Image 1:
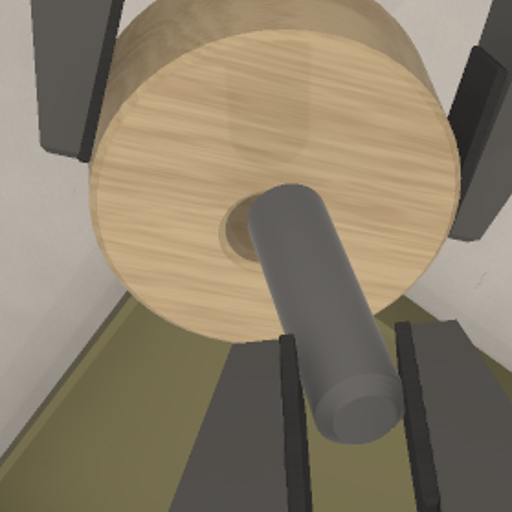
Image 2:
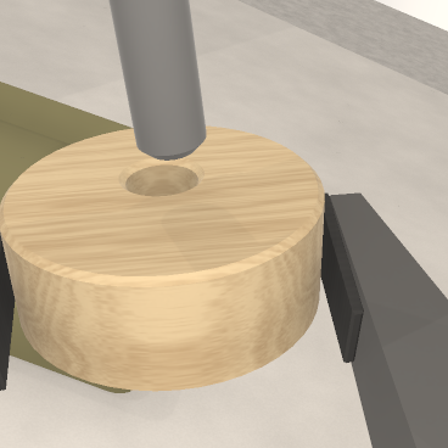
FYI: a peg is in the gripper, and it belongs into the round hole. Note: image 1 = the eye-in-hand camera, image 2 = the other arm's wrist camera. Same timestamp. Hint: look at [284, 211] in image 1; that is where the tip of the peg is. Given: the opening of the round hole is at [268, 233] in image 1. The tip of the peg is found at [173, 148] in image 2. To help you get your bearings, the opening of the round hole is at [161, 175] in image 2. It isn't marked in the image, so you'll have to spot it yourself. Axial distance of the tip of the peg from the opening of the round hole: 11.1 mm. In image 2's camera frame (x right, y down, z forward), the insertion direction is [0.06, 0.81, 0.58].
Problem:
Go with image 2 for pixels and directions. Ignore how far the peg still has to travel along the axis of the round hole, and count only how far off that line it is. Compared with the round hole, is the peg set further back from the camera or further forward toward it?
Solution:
Further forward
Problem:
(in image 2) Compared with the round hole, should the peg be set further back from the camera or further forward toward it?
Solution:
Further back
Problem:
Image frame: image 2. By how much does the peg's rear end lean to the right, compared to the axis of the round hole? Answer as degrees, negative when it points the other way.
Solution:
-5
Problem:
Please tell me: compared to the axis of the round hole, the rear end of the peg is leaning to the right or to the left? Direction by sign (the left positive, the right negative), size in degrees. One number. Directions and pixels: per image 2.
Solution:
5
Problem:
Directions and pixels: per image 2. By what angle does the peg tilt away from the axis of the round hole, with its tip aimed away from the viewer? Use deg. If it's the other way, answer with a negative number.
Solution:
2
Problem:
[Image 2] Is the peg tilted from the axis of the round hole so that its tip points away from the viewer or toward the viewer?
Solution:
away
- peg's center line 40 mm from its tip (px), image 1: [347, 374]
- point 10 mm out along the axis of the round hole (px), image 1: [275, 268]
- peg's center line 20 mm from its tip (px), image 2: [155, 39]
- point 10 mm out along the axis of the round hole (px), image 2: [157, 128]
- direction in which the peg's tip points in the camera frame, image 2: [0.14, 0.78, 0.60]
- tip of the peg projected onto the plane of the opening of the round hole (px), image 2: [176, 203]
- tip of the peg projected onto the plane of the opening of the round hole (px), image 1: [275, 172]
